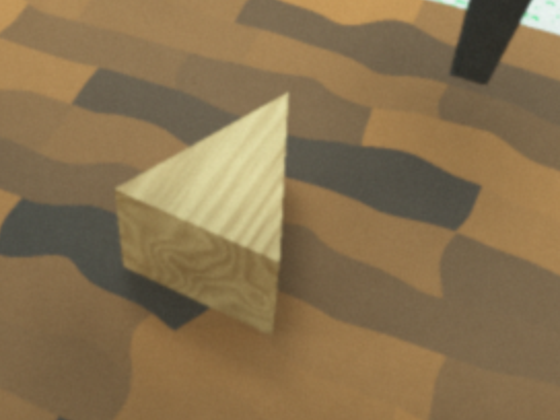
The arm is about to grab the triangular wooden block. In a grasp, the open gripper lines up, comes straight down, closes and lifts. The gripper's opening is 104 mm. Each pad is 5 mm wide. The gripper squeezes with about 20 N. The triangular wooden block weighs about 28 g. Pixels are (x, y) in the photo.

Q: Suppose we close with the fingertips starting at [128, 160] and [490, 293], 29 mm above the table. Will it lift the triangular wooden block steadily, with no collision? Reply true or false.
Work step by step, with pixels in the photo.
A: Way in: clear.
The fingers overlap it by 7 mm from their tips.
Width at the pads: 33 mm
Once gripped, the pads press on it about 25° from head-on.
Weight: about 28 g
Center of mass: [226, 218], 1 mm horizontally from the middle of where it's gripped
The pads can hold that.
Answer: true
